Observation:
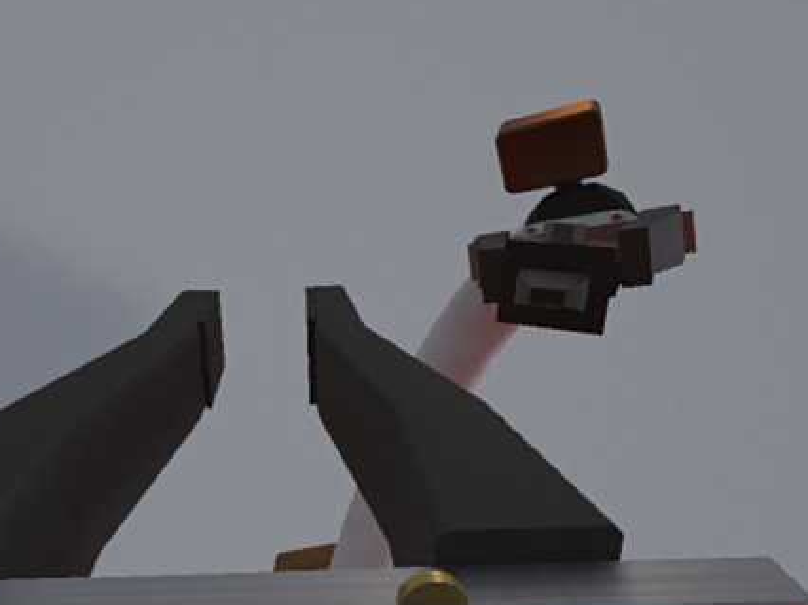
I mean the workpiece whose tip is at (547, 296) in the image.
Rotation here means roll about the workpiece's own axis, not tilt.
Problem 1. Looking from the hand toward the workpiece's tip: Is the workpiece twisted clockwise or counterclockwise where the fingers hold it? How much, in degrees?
13.3° counterclockwise
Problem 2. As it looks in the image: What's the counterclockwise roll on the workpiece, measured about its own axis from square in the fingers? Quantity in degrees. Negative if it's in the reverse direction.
-13.3
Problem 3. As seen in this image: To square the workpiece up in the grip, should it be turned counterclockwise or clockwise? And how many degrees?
13.3° counterclockwise
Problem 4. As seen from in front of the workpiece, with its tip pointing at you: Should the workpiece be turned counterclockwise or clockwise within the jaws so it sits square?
Counterclockwise
